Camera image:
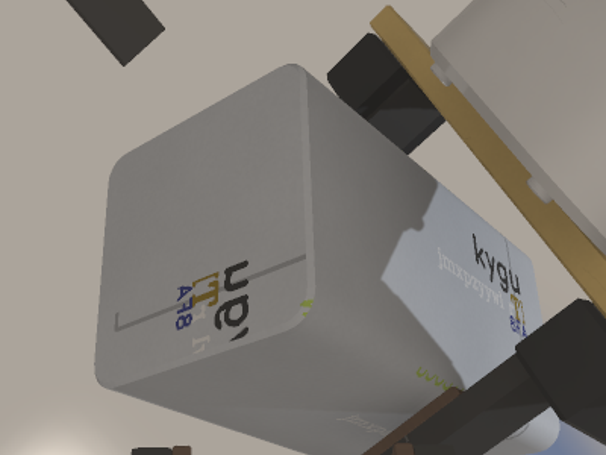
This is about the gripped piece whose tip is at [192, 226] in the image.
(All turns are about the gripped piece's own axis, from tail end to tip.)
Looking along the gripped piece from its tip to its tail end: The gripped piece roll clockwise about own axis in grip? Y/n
Yes
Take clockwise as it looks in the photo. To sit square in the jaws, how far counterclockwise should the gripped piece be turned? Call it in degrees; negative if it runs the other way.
+24
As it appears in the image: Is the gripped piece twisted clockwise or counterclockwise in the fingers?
Clockwise
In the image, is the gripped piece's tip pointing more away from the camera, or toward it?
Toward
